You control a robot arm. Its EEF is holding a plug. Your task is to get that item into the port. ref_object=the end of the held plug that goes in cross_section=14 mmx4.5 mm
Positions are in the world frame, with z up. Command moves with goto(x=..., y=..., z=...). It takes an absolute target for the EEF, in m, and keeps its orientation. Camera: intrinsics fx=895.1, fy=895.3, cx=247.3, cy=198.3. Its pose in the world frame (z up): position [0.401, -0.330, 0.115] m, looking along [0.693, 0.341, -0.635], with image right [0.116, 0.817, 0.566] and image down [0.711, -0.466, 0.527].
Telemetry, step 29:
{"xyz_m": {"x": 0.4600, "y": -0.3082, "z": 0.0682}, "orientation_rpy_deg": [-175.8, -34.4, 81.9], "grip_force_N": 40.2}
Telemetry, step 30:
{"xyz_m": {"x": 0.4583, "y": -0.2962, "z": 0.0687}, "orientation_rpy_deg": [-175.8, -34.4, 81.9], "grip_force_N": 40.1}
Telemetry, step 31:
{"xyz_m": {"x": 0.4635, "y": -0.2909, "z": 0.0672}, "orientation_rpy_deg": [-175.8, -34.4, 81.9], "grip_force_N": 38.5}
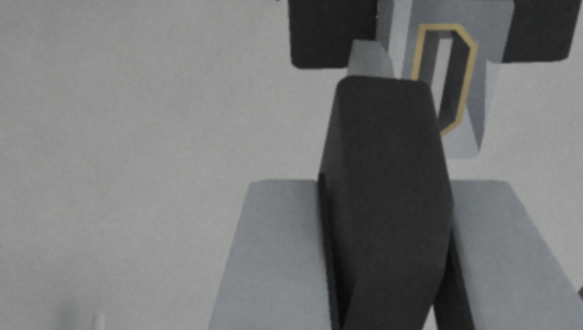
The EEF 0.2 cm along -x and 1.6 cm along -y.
goto(x=0.4615, y=-0.3069, z=0.0672)

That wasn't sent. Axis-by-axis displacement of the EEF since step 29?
{"x": 0.0035, "y": 0.0173, "z": -0.0010}

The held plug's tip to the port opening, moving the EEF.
goto(x=0.4638, y=-0.2838, z=0.0719)
